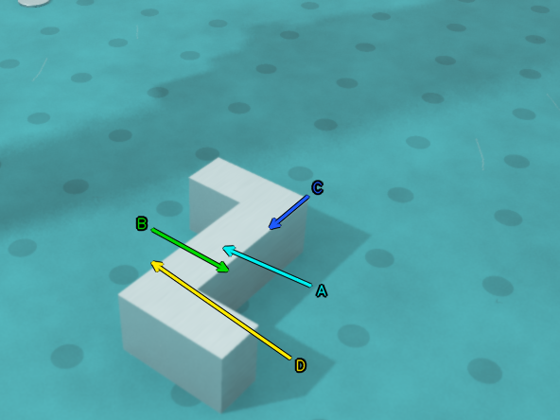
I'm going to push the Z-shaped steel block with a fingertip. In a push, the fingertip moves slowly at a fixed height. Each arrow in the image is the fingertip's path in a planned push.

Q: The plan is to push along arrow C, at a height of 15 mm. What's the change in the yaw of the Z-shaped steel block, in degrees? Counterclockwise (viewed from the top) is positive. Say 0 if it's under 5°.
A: 0
